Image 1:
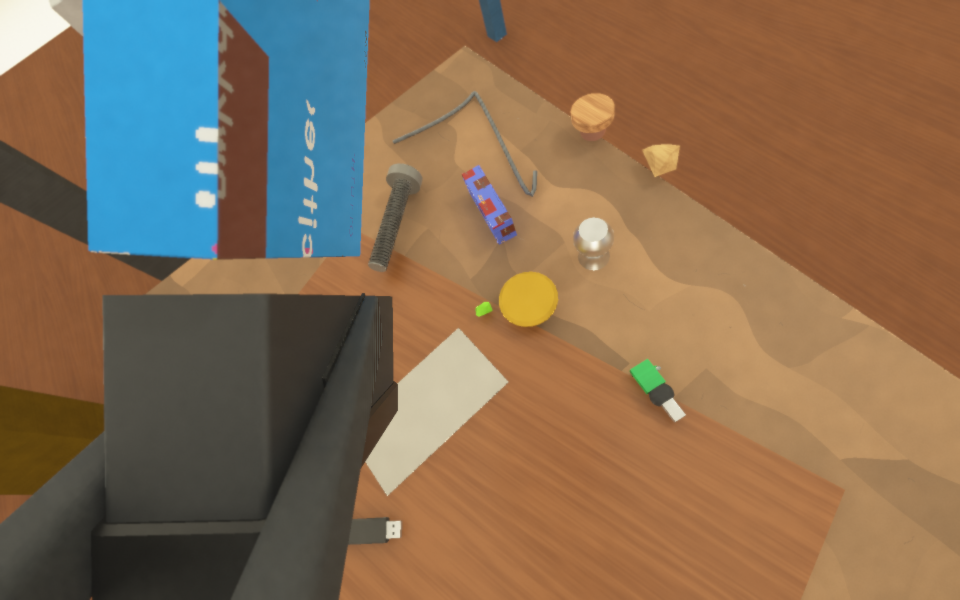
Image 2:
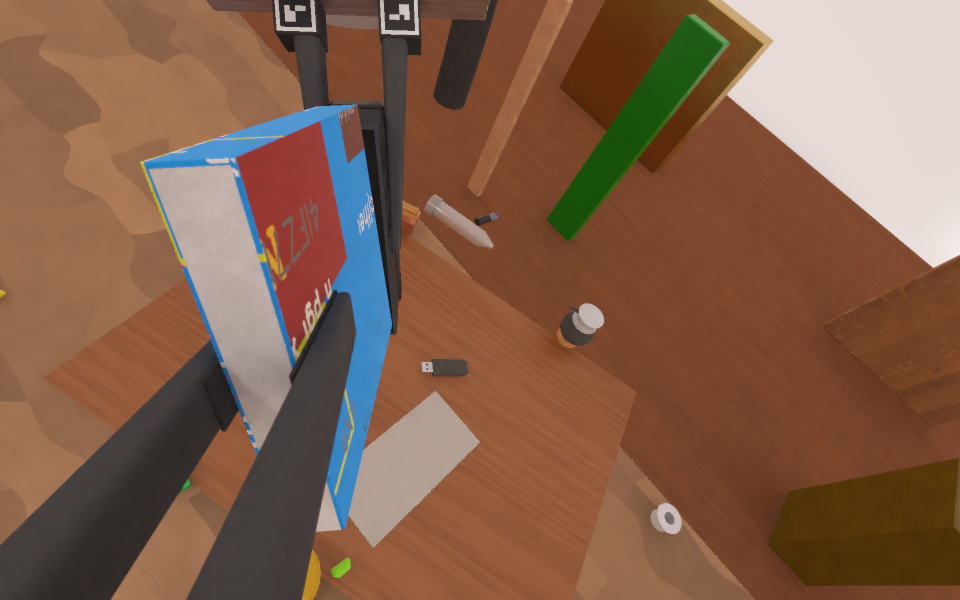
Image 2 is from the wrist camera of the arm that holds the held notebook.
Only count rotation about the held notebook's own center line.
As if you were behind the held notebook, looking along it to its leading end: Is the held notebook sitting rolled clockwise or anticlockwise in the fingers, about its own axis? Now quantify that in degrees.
Anticlockwise, 2°
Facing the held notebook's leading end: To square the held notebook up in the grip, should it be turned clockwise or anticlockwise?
Anticlockwise
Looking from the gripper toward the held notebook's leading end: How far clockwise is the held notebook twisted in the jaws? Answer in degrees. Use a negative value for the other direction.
-2
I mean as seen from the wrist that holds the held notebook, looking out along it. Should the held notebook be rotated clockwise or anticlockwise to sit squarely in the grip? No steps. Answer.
Clockwise
